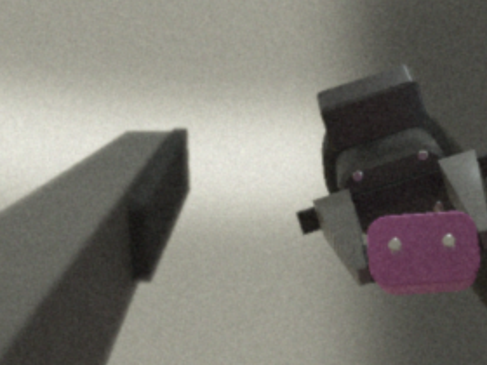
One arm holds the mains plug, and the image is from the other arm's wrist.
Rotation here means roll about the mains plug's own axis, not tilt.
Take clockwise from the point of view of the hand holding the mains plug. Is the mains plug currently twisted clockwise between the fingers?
No

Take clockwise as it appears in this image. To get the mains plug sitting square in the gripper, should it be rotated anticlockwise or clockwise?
Anticlockwise

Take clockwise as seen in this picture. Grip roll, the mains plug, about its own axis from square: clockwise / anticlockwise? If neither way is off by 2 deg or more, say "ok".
Clockwise

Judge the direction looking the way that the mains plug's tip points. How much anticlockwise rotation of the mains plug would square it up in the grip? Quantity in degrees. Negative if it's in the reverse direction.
-13.4
